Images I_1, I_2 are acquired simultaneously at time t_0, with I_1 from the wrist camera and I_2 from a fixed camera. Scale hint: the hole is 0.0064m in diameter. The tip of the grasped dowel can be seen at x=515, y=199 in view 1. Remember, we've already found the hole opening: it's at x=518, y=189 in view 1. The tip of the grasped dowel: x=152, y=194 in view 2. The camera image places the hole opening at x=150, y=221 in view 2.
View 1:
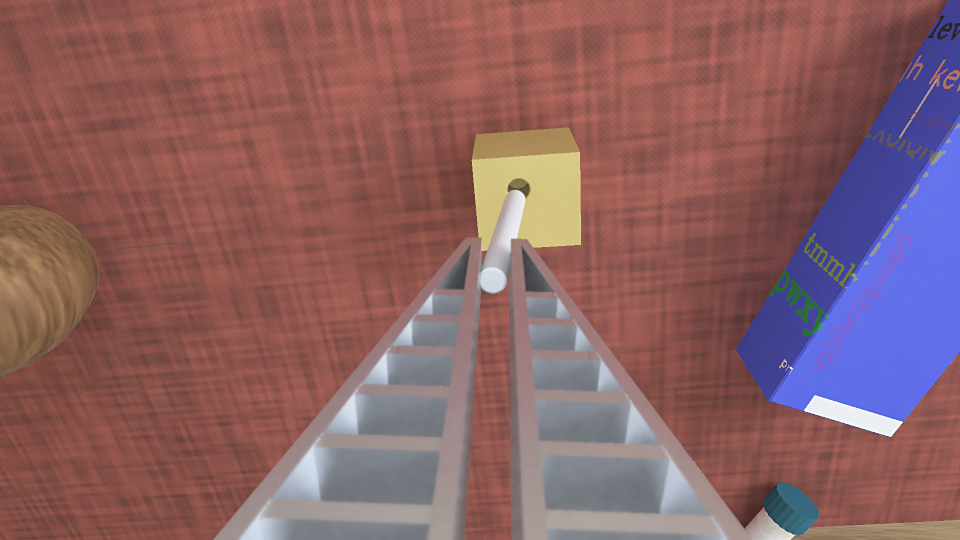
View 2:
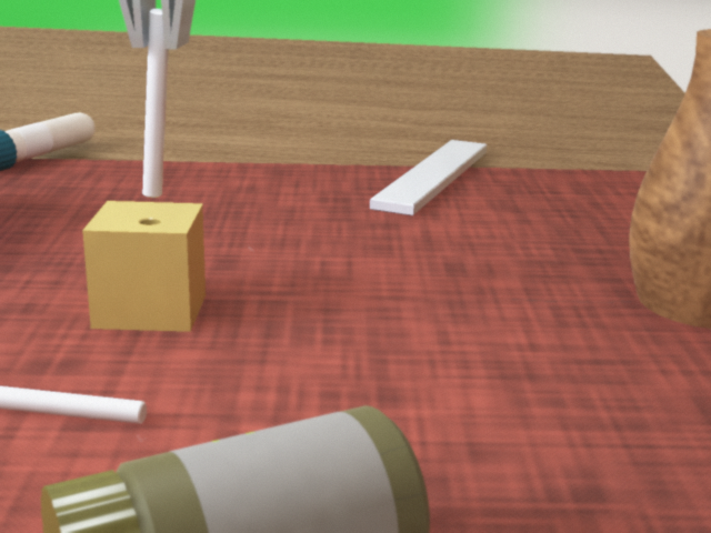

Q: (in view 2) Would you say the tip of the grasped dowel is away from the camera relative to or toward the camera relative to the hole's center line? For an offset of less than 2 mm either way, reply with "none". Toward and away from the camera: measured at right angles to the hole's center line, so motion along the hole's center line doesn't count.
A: none
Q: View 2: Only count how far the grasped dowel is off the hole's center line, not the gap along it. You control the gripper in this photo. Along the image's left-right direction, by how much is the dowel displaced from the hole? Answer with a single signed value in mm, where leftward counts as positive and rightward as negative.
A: -1.0 mm
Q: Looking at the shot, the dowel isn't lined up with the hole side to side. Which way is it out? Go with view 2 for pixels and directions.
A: Right
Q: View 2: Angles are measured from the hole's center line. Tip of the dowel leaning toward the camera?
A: No
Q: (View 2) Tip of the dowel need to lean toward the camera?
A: Yes
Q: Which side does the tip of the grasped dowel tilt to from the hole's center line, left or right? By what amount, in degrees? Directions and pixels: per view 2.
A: 5 degrees left
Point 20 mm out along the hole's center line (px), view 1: x=520, y=213
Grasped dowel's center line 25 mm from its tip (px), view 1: x=506, y=229
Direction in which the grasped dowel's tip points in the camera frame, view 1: [0.14, -0.40, 0.91]
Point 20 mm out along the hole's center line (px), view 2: x=146, y=157
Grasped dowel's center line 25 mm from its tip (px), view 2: x=155, y=114
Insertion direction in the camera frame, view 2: [-0.02, 0.93, 0.37]
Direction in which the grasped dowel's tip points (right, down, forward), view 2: [-0.12, 0.91, 0.40]
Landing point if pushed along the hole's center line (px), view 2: x=153, y=221
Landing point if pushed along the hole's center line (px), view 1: x=514, y=189
